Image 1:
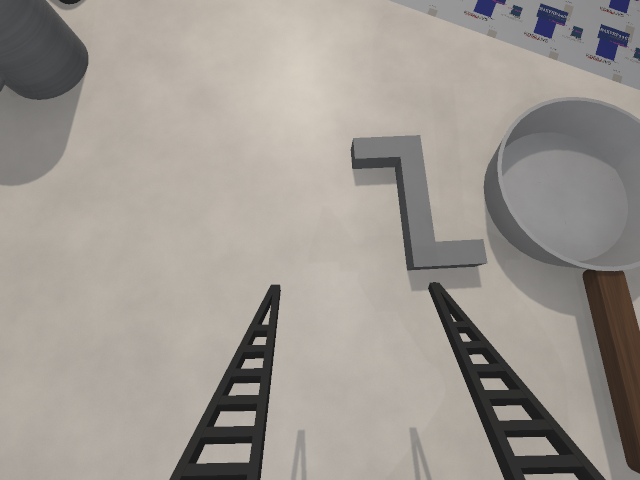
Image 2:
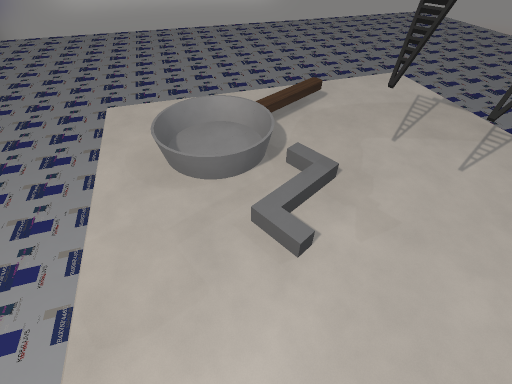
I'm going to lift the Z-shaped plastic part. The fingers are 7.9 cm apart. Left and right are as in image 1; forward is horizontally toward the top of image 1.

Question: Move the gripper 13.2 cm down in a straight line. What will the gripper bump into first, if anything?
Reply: The table
